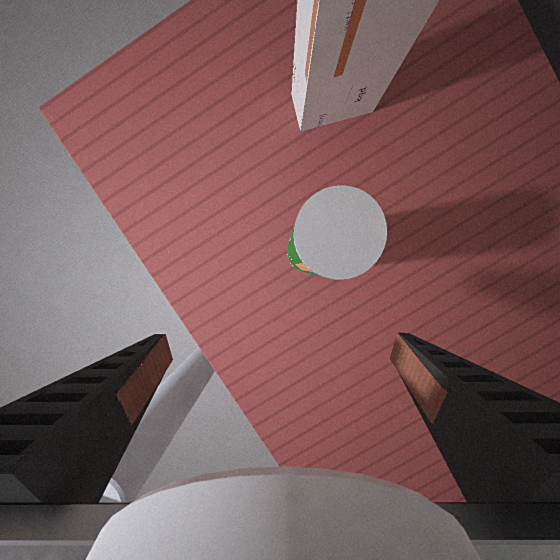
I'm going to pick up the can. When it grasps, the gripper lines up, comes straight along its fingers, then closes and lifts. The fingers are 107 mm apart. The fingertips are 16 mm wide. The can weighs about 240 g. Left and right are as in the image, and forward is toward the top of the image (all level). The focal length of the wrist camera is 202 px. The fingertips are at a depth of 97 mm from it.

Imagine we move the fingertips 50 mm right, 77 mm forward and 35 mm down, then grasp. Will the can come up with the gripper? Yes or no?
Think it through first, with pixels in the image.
Open fingertips: [275, 206] and [445, 204]
Their height above the table: 121 mm
Way in: clear.
The fingers overlap it by 17 mm from their tips.
Width at the pads: 51 mm
Once gripped, the pads press on it about 15° from head-on.
Weight: about 240 g
Center of mass: [318, 245]
The pads can hold that.
Answer: Yes

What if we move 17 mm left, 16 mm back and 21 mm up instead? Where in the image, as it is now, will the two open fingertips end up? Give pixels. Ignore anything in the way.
[97, 409] and [378, 408]

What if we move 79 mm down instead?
[219, 310] and [342, 310]
